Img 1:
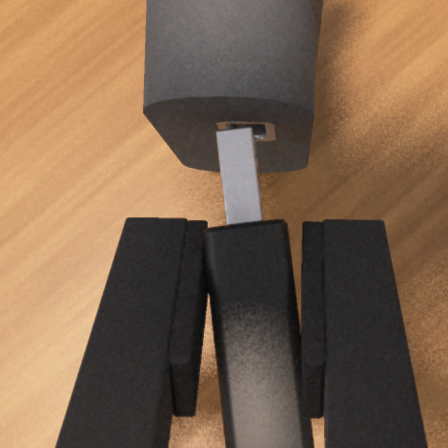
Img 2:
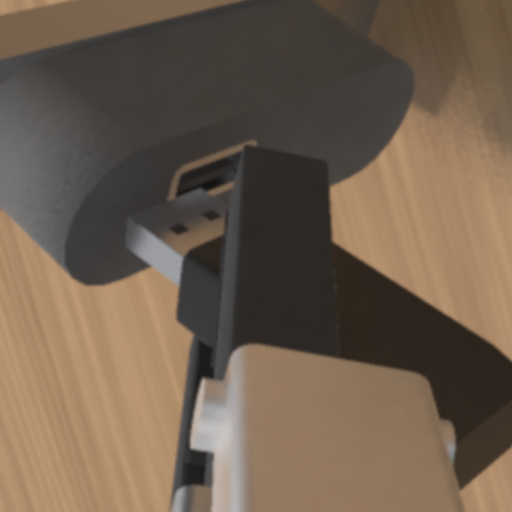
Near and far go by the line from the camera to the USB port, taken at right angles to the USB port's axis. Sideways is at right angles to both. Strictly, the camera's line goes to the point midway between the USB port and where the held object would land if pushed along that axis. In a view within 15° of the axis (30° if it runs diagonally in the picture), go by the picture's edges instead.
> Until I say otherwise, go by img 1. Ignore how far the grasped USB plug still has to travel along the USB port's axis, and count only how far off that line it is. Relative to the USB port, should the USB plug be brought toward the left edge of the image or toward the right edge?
It should be brought toward the right edge.

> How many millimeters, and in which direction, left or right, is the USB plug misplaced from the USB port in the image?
1.5 mm, left

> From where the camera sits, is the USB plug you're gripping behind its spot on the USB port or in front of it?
In front

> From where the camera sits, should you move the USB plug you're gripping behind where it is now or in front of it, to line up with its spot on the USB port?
Behind

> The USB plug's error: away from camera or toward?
Toward the camera.

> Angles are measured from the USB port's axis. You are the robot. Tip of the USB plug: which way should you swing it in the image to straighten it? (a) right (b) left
a

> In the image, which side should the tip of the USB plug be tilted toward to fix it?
Right

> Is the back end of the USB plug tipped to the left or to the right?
right
